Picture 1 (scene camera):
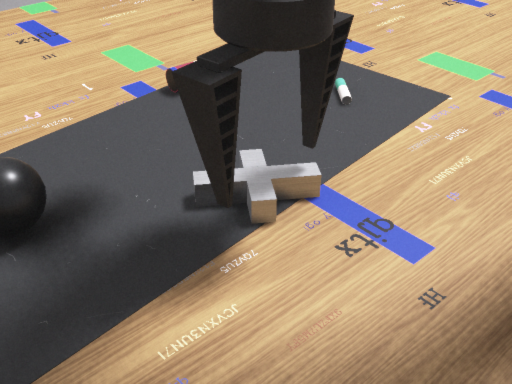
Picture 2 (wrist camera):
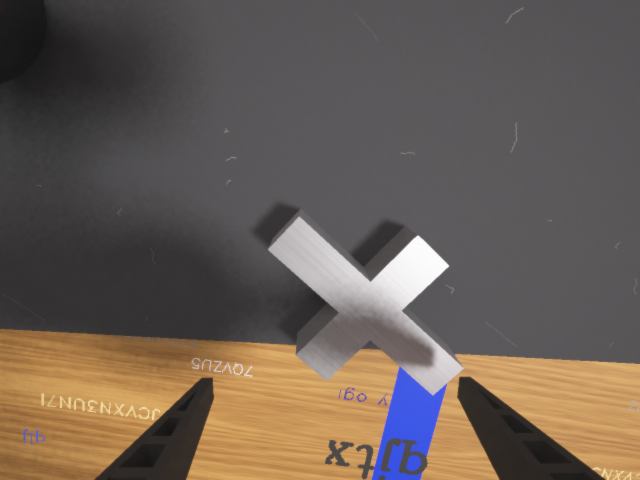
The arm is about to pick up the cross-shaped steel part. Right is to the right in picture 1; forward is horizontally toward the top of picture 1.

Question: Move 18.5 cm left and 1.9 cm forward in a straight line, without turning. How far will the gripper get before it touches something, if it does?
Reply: About 12.9 cm
